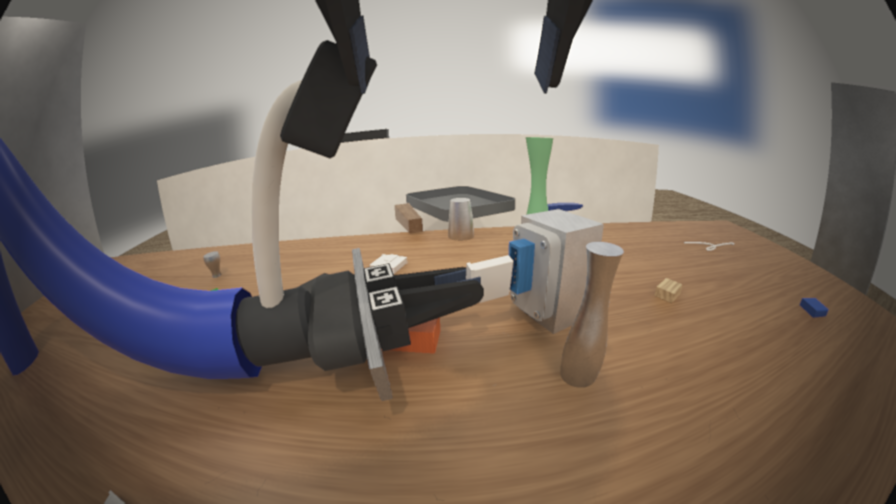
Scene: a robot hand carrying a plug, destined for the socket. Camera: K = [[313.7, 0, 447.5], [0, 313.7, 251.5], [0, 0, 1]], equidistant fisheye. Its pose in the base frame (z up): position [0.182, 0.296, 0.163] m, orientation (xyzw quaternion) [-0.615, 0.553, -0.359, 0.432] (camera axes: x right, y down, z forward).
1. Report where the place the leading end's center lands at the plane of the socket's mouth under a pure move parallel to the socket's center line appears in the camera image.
(512, 274)

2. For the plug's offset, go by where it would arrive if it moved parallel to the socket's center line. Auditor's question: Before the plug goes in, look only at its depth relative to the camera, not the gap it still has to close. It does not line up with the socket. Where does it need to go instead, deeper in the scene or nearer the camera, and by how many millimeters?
Nearer the camera, 3 mm

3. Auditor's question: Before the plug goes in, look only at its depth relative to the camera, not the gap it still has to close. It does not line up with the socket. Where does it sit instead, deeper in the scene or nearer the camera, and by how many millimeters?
Deeper in the scene, 3 mm

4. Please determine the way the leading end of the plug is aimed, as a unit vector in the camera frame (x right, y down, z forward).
[0.95, -0.20, 0.25]

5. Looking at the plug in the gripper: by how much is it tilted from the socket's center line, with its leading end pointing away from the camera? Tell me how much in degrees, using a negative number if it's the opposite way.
-8

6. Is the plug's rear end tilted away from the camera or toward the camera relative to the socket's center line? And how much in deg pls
away, 8°

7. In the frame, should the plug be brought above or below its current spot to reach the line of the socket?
Above

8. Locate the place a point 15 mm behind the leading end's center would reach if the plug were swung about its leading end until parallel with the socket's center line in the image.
(489, 281)

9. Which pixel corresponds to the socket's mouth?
(513, 268)

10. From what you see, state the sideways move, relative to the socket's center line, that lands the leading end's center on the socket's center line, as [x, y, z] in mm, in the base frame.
[-0.3, -0.2, 4.5]

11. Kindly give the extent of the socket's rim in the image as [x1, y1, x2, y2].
[508, 245, 517, 290]

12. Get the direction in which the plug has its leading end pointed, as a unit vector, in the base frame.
[0.43, -0.90, 0.06]

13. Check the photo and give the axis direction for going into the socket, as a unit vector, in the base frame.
[0.55, -0.84, 0.00]

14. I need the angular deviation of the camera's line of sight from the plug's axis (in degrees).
66°

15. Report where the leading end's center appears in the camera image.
(508, 275)

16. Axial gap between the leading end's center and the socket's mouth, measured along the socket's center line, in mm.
3 mm

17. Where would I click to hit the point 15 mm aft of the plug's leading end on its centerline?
(487, 281)

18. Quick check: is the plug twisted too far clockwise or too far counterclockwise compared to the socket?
clockwise

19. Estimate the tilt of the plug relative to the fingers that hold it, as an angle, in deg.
0°

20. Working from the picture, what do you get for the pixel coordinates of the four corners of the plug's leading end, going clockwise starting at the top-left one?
(508, 255), (513, 260), (509, 295), (504, 289)
